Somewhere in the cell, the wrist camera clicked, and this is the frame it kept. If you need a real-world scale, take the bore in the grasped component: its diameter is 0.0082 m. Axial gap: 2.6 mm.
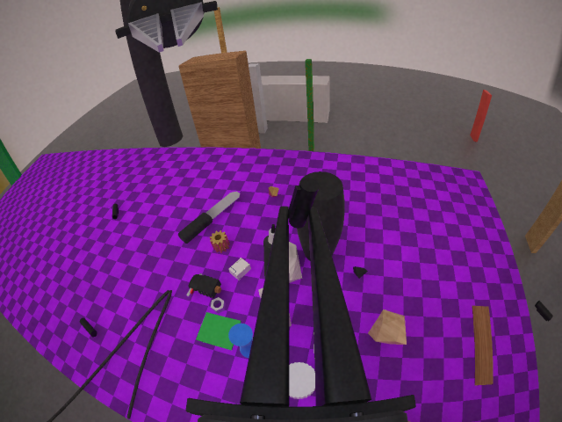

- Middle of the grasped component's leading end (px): (296,221)
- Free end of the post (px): (273,225)
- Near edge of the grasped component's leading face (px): (296,228)
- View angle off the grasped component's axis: 39 degrees
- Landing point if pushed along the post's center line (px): (296,224)
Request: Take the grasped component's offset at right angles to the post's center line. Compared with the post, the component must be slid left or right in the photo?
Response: Left
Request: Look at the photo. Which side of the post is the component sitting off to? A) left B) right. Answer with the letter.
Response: B
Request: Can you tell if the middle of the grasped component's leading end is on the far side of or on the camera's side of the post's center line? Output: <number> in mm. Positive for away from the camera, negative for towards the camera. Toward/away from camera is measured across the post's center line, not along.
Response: 2
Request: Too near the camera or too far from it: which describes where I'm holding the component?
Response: Too far from it.
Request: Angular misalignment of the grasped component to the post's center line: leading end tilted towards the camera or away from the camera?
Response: Away
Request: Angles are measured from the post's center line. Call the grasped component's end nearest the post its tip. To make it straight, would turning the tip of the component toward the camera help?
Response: Yes
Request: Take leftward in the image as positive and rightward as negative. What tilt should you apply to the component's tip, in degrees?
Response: -8°
